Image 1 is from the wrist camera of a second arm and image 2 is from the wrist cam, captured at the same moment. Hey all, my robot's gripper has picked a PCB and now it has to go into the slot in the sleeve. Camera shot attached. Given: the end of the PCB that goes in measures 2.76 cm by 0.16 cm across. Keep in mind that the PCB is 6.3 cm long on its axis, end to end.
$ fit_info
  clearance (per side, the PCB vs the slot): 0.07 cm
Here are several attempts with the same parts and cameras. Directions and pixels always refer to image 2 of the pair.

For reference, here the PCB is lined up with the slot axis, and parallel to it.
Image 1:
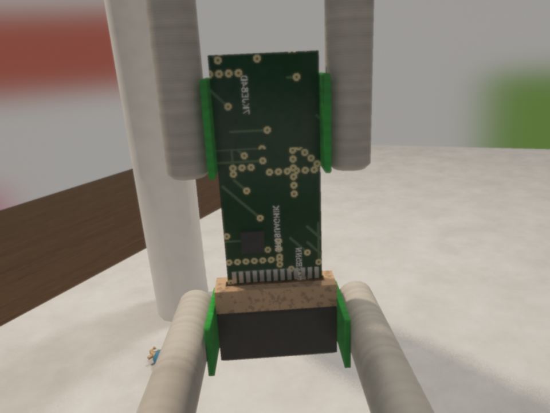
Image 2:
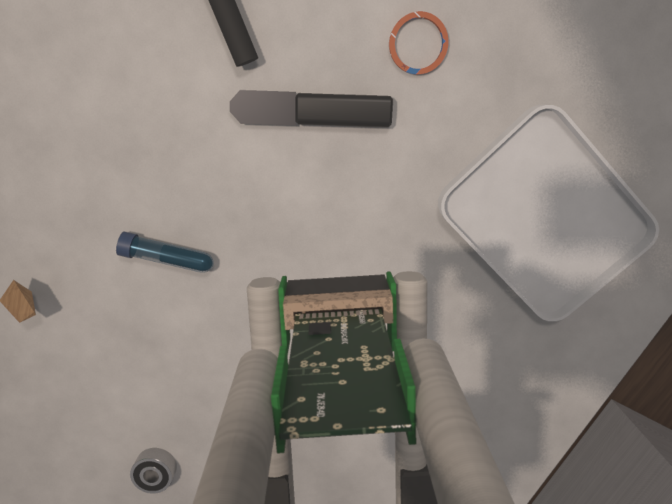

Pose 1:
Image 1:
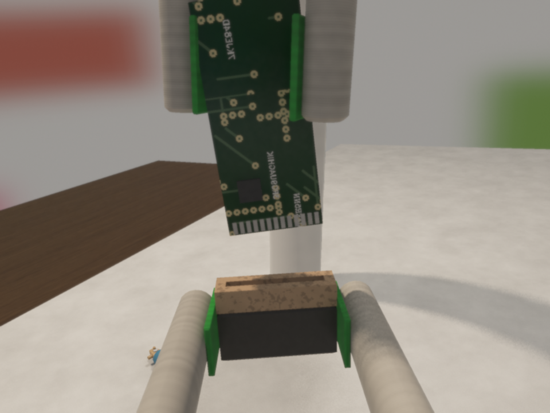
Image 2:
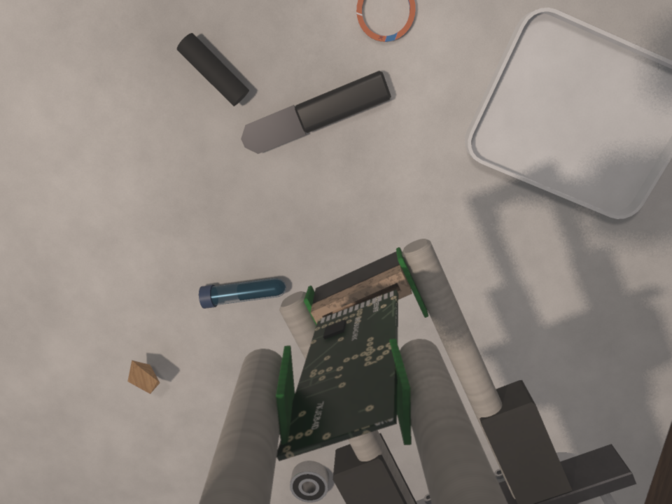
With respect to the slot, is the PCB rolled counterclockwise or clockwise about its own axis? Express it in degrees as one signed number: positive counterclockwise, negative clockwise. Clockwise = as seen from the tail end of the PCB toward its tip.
-1
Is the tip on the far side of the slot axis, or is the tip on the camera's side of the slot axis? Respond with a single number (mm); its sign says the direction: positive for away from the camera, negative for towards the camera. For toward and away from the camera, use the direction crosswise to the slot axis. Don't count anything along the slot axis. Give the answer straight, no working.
-5.1
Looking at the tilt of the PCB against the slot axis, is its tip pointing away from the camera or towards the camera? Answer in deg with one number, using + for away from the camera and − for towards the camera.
-2
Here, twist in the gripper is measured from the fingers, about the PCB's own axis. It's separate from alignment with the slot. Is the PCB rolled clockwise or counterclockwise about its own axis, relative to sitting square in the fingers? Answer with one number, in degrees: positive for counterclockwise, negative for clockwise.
+22
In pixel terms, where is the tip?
(357, 306)
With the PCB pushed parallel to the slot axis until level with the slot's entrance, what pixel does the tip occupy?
(357, 289)
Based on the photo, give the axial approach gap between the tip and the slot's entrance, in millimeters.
14.3 mm

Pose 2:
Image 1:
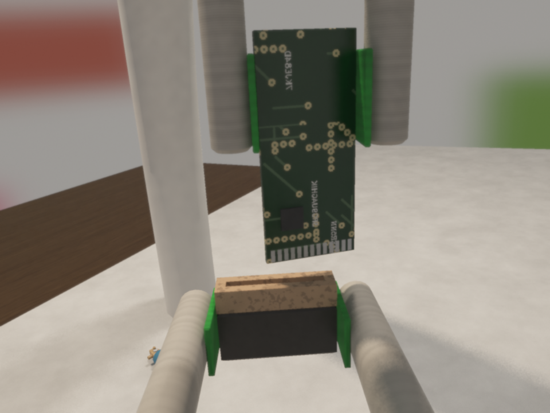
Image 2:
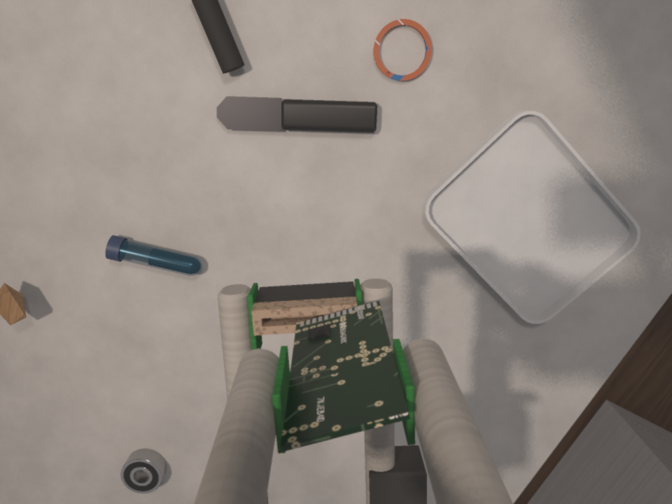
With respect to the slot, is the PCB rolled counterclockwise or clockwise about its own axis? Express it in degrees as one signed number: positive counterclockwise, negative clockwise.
+12
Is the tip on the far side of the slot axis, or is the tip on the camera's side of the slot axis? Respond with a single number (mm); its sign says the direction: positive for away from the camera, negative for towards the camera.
-4.7
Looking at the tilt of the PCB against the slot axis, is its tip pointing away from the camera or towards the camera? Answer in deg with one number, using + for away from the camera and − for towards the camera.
0
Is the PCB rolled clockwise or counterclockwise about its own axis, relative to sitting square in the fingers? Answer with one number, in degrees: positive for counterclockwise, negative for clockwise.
+12
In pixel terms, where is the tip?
(338, 313)
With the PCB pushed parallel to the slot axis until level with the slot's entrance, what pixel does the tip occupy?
(337, 307)
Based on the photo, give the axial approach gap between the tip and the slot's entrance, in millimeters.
5.5 mm

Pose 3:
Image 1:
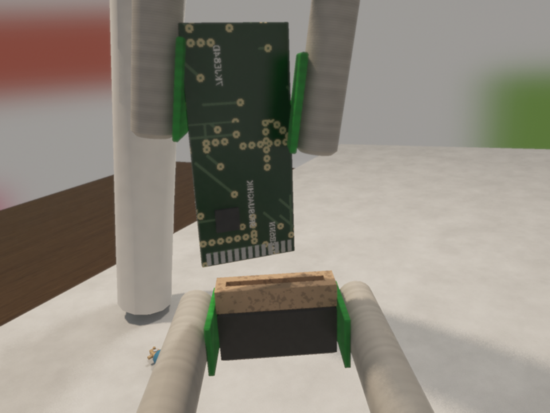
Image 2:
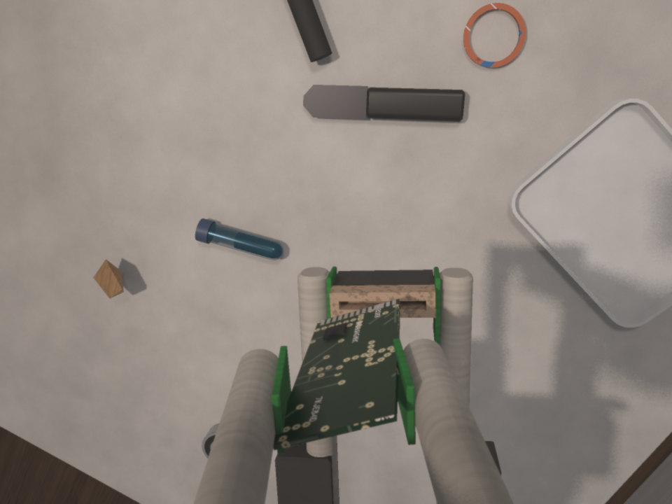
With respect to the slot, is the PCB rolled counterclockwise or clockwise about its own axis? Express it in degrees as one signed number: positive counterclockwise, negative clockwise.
+16
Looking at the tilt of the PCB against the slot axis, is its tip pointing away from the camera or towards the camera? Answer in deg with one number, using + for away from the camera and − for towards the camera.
0
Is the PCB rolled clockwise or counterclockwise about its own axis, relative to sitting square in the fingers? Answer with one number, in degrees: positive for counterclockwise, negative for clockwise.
+17
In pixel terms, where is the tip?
(358, 312)
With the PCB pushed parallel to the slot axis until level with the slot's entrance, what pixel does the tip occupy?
(360, 303)
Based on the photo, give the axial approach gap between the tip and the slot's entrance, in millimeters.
7.4 mm

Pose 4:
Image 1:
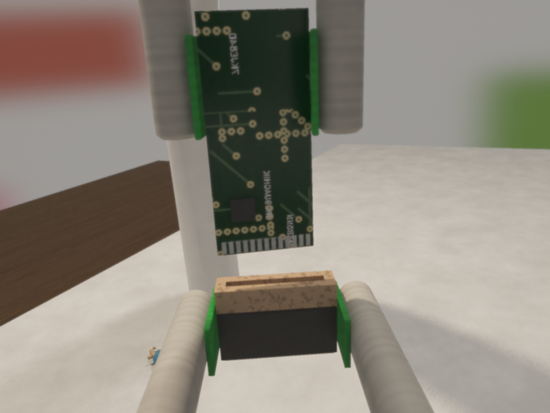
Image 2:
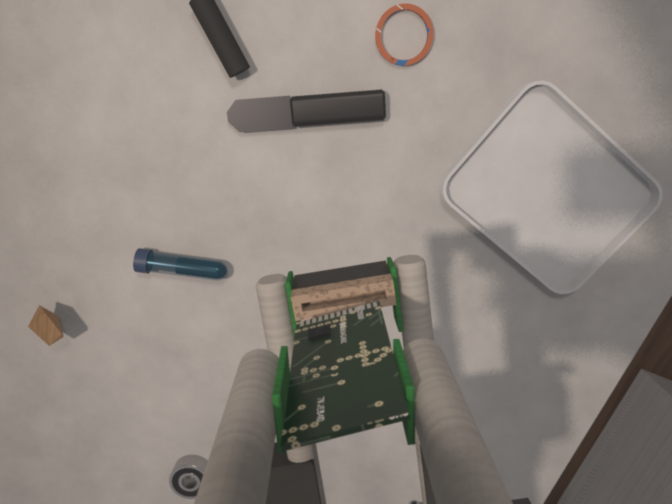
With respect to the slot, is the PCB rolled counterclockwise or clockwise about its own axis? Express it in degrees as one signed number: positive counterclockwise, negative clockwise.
+6
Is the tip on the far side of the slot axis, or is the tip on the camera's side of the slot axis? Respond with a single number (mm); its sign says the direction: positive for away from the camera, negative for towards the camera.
+0.3
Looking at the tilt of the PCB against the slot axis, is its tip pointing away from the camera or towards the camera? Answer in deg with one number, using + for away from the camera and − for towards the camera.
0
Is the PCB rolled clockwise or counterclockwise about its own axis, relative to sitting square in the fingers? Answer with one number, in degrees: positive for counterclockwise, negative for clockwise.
+12
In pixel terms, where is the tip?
(338, 313)
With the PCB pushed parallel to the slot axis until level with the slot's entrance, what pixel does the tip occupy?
(337, 302)
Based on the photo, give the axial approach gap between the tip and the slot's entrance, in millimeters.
10.1 mm

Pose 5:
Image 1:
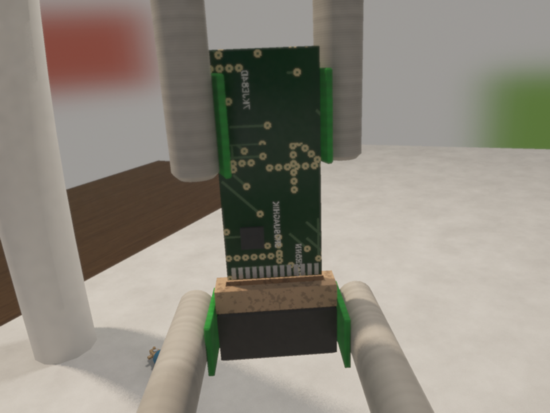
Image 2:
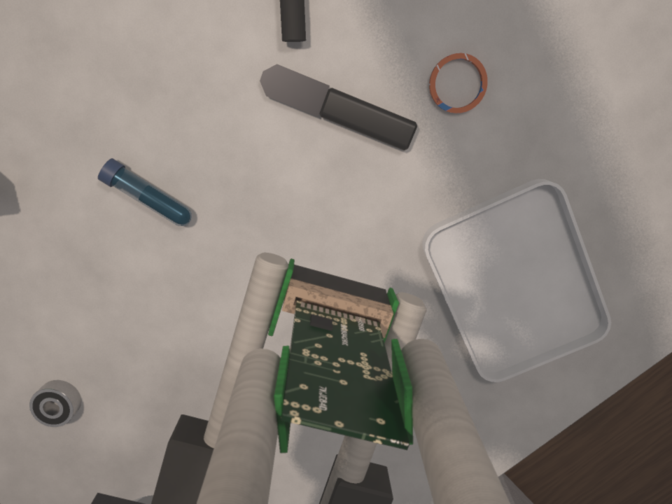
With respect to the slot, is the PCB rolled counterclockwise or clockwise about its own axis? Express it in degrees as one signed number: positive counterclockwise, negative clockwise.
0
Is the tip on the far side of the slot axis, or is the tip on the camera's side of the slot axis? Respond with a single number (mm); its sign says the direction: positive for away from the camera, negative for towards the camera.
-0.1
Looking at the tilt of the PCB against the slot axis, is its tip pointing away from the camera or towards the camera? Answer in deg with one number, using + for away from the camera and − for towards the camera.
0
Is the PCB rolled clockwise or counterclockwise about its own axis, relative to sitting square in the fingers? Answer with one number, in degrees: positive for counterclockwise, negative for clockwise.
-20
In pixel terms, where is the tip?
(337, 313)
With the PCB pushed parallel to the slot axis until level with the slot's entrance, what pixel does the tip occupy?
(337, 312)
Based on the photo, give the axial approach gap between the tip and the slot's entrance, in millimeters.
1.3 mm
